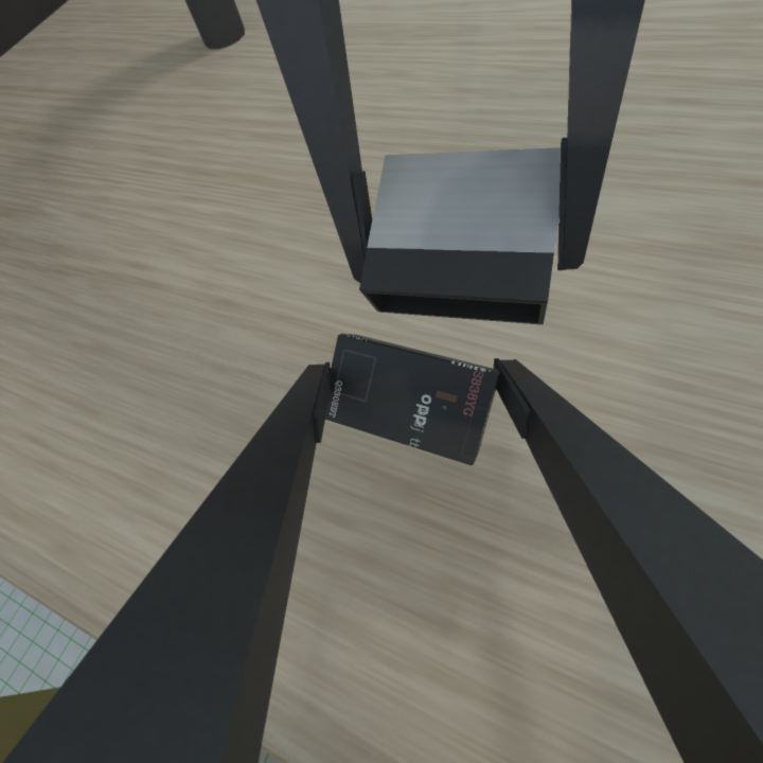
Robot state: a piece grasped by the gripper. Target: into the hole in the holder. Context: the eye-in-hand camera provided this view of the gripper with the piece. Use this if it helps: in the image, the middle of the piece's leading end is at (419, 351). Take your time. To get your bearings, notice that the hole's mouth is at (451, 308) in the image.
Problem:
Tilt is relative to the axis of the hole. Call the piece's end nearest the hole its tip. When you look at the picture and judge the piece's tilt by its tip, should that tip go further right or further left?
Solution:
The tip should go further left.

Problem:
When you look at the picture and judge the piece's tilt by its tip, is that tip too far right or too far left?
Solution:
The tip is too far right.

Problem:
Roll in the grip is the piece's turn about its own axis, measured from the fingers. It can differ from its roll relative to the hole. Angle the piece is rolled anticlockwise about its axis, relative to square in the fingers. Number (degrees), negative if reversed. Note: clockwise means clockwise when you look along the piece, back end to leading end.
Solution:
+18
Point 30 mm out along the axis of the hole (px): (436, 402)
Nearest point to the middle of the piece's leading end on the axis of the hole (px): (444, 352)

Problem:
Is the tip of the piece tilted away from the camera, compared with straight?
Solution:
No

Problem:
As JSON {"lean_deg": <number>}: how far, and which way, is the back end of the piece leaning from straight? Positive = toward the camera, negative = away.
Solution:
{"lean_deg": -16}
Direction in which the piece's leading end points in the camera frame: [0.22, -0.96, -0.15]
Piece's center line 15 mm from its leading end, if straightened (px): (411, 397)

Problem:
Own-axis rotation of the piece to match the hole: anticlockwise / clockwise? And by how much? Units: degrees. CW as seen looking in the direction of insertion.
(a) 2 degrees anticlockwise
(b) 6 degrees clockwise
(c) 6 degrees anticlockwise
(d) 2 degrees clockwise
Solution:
a
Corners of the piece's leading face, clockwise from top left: (341, 333), (356, 334), (498, 369), (496, 371)

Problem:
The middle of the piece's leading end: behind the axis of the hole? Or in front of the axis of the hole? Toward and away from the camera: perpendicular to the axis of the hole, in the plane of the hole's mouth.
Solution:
Behind

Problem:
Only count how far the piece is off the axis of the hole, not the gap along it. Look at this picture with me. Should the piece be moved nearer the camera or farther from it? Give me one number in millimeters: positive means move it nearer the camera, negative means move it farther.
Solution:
+3.7 mm
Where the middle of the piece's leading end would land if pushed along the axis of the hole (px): (426, 308)
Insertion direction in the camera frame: [0.18, -0.97, 0.14]
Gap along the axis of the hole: 14.3 mm
